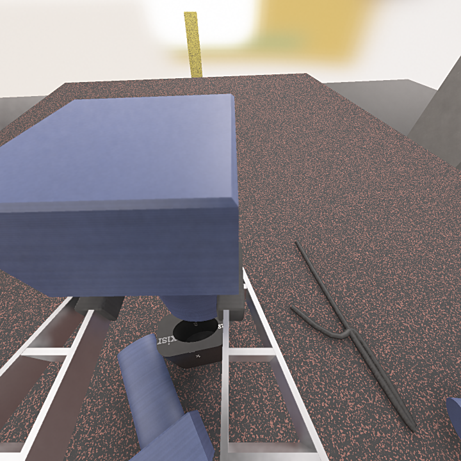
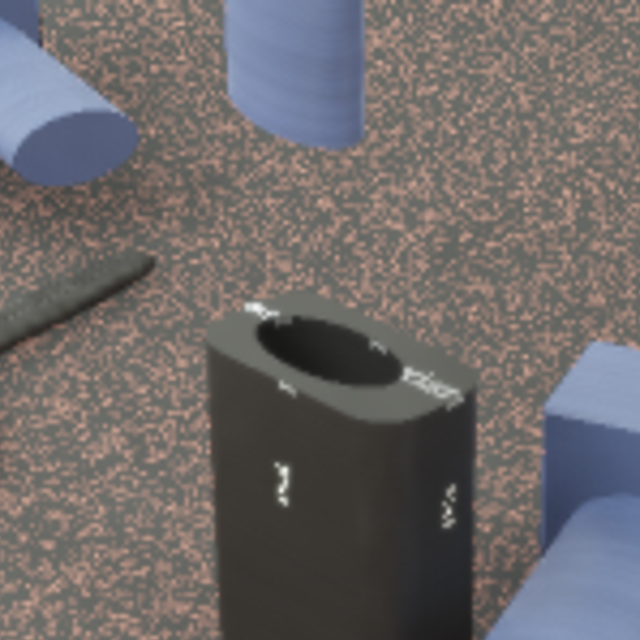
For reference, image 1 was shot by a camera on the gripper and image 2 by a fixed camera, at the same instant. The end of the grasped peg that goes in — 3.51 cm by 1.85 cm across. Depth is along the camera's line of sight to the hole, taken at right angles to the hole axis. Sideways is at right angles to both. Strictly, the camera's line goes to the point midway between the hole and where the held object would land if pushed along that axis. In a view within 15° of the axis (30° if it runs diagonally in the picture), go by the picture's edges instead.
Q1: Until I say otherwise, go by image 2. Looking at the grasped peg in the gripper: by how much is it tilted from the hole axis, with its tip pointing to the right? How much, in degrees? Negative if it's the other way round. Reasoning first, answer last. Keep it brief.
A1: Tip at (295, 109)
10 mm back along its center line: (294, 55)
If it were straight, that would be at (294, 54)
The difference has a component of 0.5 px to the right
At about 5.66 px/mm, that's 0.5 / 5.66 = 0.1 mm
Its tail end leans asin(0.1 / 10) = 1° that way, so its tip points to the left
=> -1
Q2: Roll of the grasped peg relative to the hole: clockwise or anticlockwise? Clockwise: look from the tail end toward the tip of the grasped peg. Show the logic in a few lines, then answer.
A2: Across its tip, its midline runs from (252, 121) to (338, 97)
Matched to the hole, that would run from (258, 124) to (332, 94)
So it's rolled about 11° clockwise
=> clockwise
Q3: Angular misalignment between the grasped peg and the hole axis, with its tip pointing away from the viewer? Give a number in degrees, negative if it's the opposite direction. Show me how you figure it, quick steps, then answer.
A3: Tip at (295, 109)
10 mm back along its center line: (294, 55)
If it were straight, that would be at (294, 54)
The difference has a component of 0.7 px toward the viewer
At about 2.22 px/mm, that's 0.7 / 2.22 = 0.3 mm
Its tail end leans asin(0.3 / 10) = 2° that way, so its tip points away from the viewer
=> 2
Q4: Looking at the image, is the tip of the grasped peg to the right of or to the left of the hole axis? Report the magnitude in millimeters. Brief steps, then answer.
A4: Tip at (295, 109), hole at (328, 351)
Gap along the axis ≈ 44.5 mm
Pushed straight in, it lands at (302, 338)
Its miss has a component of 26.1 px to the left
Scale that way ≈ 5.3 px/mm
Offset = 26.1 / 5.3 = 4.9 mm
=> 4.9 mm left
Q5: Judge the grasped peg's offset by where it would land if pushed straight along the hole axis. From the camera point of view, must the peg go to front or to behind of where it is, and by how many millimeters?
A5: To front, 5.0 mm
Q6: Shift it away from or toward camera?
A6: Toward
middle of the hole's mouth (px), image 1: (195, 328)
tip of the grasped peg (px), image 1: (197, 305)
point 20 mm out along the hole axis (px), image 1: (192, 320)
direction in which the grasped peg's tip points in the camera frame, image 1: [0.03, 0.65, 0.76]
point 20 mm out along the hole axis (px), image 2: (326, 250)
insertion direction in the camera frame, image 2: [-0.02, 0.76, 0.65]
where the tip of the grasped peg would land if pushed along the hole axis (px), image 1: (204, 326)
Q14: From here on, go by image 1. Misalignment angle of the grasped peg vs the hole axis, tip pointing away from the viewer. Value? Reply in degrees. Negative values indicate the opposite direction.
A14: -1
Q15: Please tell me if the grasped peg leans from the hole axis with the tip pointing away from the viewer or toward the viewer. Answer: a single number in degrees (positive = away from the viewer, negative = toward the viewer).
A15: -1
